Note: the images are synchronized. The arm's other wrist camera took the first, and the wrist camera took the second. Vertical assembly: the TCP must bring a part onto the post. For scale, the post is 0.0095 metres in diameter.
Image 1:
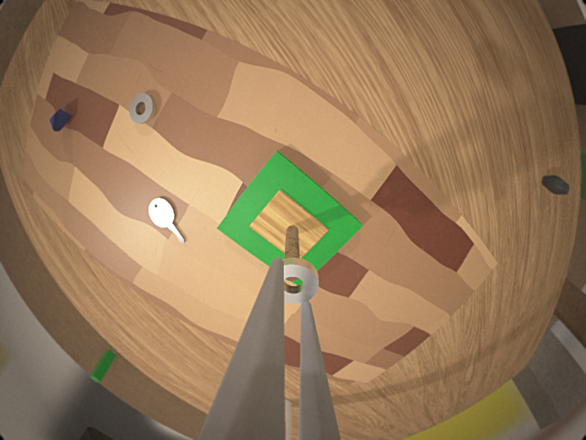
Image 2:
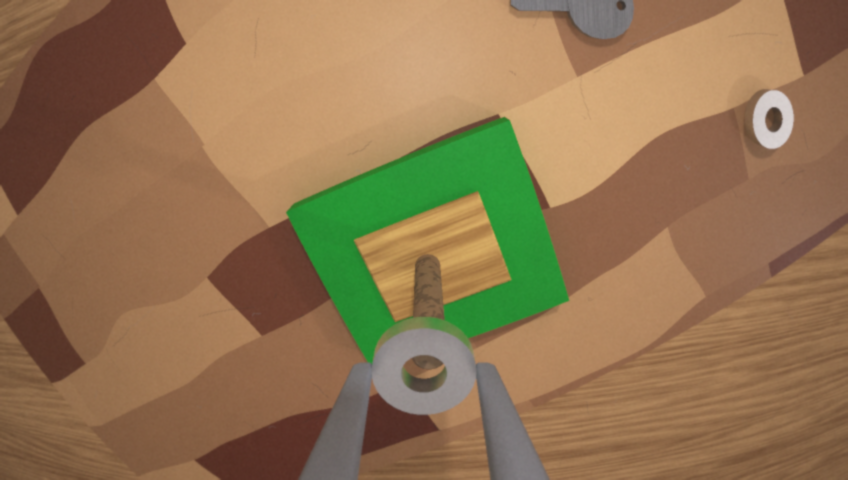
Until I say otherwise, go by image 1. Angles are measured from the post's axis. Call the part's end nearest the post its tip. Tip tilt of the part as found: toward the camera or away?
As found, the tip is tilted 2° toward the camera.

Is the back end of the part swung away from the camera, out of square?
Yes

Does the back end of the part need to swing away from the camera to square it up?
No

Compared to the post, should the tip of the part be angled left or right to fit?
Left.

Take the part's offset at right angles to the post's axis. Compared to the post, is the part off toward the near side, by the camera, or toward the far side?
Toward the far side, 1.1 mm.

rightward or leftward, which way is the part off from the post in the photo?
rightward
